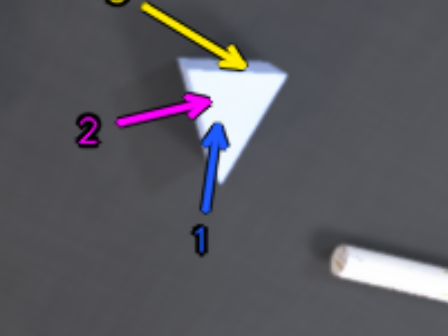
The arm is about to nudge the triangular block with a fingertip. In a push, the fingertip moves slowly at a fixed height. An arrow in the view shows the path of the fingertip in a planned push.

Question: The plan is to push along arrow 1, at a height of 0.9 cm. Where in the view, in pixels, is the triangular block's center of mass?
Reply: [224, 103]

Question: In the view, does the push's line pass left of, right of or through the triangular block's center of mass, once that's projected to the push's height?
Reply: Through it

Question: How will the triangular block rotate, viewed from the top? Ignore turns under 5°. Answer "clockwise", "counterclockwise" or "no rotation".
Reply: no rotation
